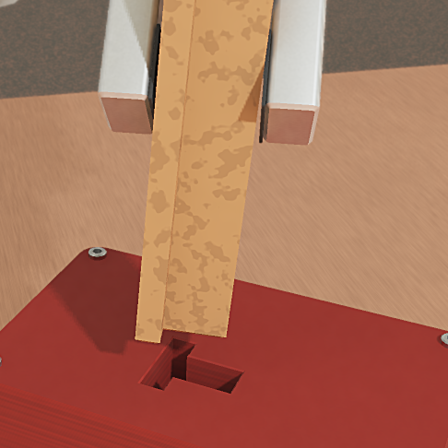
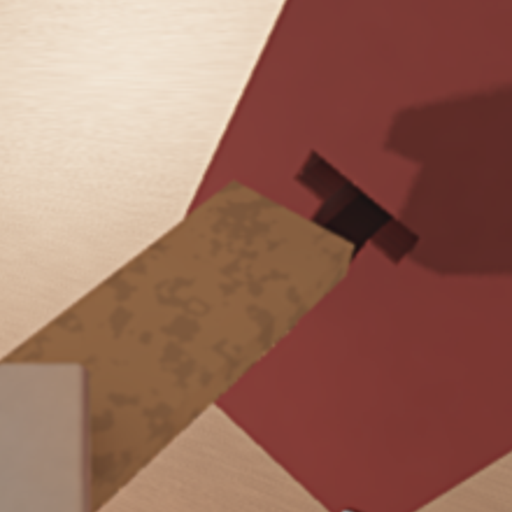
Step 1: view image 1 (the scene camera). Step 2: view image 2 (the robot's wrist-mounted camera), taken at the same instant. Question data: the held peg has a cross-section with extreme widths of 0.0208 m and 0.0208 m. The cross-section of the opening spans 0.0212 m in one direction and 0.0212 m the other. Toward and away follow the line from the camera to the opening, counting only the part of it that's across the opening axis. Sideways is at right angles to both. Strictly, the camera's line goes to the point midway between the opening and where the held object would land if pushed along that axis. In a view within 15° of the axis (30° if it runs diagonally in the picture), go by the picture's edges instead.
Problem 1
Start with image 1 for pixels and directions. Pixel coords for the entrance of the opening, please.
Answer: [196, 370]
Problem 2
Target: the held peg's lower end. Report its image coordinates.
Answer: [183, 323]
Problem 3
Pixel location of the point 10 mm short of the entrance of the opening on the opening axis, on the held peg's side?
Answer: [197, 336]
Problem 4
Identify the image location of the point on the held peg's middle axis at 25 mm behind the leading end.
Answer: [193, 235]
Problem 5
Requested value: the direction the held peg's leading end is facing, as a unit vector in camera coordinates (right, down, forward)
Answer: [-0.06, 0.87, 0.49]
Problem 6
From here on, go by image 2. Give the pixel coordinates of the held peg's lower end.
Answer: [286, 260]
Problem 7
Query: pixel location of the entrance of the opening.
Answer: [333, 237]
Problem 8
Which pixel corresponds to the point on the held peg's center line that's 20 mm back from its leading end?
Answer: [202, 333]
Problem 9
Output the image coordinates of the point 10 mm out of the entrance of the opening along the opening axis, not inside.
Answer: [299, 267]
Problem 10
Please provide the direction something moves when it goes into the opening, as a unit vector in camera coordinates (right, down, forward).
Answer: [0.67, -0.55, 0.50]
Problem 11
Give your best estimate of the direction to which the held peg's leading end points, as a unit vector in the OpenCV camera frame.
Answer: [0.69, -0.58, 0.44]
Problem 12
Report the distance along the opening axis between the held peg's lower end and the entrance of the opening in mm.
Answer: 13.8 mm
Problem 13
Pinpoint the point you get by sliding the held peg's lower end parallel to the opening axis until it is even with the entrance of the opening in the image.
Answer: [334, 218]
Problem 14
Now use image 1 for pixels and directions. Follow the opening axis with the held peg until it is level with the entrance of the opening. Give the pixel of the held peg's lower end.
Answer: [181, 370]
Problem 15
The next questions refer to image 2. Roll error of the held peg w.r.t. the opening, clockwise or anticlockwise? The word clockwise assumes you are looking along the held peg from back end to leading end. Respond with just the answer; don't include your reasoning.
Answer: Anticlockwise
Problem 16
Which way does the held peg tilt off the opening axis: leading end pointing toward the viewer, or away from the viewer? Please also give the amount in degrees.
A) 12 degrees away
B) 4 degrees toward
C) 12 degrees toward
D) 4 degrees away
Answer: B
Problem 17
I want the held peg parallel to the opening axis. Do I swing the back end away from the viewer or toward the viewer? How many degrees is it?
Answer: Toward, 4 degrees
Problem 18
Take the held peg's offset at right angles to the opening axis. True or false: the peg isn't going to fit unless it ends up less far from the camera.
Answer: False
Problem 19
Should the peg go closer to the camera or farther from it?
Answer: Farther
